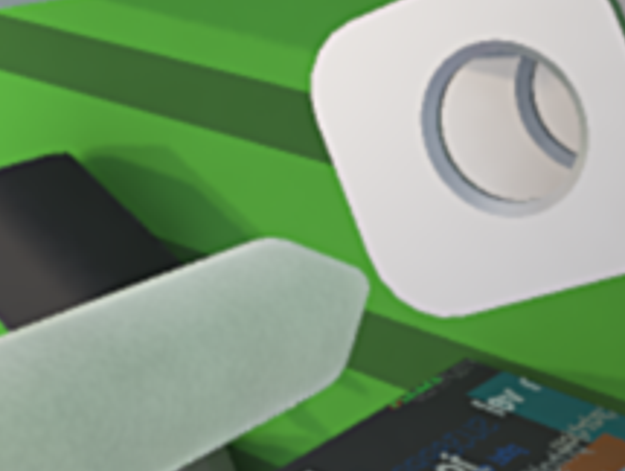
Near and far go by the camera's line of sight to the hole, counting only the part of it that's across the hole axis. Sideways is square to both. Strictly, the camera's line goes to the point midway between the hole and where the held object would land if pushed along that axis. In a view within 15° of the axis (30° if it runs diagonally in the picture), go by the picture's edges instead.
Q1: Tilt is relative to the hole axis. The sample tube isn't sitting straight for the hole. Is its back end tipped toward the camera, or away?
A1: Toward
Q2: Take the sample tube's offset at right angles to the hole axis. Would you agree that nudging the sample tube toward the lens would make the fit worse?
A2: No
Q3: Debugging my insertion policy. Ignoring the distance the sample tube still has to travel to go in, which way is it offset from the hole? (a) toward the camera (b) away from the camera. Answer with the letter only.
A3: b
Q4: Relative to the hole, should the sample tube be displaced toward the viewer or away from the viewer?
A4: Toward the viewer
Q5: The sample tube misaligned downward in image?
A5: Yes
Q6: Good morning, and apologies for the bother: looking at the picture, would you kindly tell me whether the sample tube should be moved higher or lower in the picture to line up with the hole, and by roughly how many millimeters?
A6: Higher, by 10.2 mm
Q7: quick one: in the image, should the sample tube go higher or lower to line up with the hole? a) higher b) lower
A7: a
